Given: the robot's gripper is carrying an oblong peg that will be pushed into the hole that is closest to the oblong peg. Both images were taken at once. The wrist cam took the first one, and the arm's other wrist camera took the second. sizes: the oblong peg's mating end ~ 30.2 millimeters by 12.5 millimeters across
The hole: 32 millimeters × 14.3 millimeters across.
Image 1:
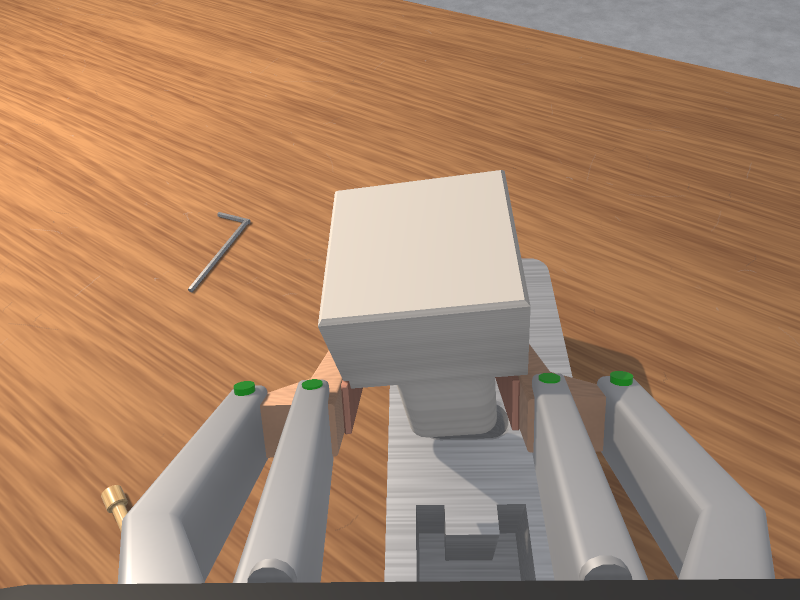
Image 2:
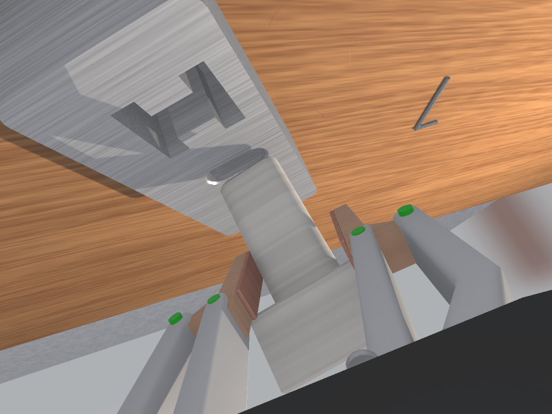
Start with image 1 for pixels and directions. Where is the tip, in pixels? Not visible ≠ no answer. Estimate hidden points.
(452, 420)
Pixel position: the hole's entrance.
(464, 418)
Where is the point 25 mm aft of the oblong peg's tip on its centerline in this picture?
(446, 383)
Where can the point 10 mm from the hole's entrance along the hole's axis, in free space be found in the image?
(465, 405)
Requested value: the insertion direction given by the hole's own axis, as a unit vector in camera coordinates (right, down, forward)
[0.06, 0.63, 0.77]
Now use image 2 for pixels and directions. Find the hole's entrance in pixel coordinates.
(237, 167)
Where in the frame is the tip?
(247, 174)
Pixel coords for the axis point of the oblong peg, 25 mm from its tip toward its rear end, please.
(271, 218)
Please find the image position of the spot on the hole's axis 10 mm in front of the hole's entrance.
(243, 184)
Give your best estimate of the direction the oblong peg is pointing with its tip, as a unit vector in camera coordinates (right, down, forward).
[-0.45, -0.81, 0.39]
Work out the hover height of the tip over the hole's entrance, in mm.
9.2
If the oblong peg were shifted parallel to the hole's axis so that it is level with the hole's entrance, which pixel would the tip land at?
(241, 158)
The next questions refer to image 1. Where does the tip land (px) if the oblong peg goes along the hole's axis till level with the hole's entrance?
(452, 432)
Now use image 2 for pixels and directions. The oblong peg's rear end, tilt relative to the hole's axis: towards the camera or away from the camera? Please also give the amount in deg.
1° towards
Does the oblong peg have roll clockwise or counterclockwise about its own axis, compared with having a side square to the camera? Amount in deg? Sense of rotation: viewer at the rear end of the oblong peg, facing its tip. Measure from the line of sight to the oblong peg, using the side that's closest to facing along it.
9° counterclockwise
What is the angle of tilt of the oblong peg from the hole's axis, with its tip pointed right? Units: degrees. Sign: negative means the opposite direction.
-6
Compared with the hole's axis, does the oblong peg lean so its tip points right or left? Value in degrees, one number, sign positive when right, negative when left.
-6
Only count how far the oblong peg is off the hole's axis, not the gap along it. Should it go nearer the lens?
No
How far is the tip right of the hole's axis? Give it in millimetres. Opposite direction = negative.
3.4
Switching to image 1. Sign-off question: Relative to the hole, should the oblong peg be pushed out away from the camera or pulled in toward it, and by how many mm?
Out away from the camera, 5.5 mm
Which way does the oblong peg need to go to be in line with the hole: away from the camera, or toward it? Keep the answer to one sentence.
It needs to go away from the camera.
